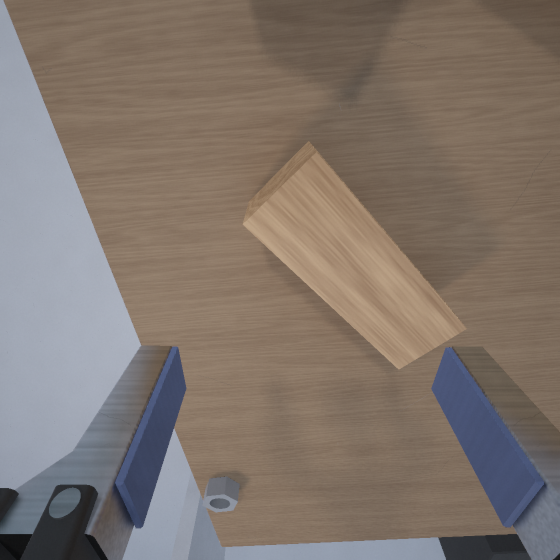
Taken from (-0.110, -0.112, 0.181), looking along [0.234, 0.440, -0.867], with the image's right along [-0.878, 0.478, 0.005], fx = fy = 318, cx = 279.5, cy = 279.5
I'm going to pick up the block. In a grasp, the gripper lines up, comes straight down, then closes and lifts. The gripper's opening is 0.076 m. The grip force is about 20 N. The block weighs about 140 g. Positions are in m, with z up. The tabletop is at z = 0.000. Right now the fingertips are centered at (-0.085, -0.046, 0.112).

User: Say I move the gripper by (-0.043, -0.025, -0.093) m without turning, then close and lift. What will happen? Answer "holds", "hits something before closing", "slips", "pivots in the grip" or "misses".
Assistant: slips

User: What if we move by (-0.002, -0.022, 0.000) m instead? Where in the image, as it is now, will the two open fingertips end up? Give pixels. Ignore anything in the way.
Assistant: (138, 311) and (423, 312)

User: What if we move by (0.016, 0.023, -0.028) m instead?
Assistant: (203, 367) and (384, 367)

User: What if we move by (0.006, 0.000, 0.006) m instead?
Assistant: (161, 389) and (426, 390)

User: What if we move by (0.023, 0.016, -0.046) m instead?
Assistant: (189, 333) and (353, 334)

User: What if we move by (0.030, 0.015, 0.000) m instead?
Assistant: (137, 426) and (360, 426)

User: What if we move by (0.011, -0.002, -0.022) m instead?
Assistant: (171, 328) and (380, 329)

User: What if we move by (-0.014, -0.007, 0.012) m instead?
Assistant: (199, 367) and (508, 368)
